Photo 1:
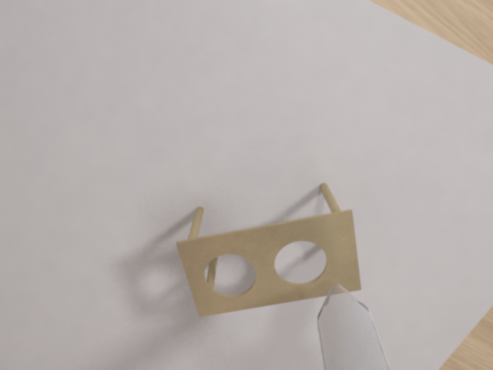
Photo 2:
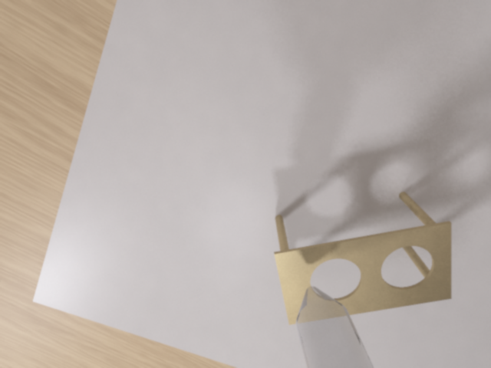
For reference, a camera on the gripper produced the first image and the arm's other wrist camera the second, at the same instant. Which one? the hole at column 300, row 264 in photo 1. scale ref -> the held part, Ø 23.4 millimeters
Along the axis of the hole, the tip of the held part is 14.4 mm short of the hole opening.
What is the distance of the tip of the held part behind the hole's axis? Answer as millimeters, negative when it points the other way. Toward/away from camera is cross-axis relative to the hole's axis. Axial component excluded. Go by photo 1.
9.0

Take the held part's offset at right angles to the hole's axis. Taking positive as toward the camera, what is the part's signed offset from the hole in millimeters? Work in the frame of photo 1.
-9.0 mm

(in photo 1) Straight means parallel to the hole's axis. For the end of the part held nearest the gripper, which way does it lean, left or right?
left

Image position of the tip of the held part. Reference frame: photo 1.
(336, 288)

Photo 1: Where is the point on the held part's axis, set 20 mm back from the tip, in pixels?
(343, 318)

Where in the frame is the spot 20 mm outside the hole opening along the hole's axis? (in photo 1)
(306, 288)

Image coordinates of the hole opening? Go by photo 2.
(335, 280)

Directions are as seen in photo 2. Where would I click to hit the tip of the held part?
(311, 291)

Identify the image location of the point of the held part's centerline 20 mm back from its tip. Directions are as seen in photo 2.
(322, 319)

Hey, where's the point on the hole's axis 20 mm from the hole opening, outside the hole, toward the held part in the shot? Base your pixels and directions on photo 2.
(345, 306)

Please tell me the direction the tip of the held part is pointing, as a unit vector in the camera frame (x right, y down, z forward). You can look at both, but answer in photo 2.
[-0.06, -0.36, 0.93]

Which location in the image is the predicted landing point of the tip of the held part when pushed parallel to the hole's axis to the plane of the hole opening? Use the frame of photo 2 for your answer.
(307, 273)

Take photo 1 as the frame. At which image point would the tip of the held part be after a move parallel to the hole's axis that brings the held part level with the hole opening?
(330, 271)
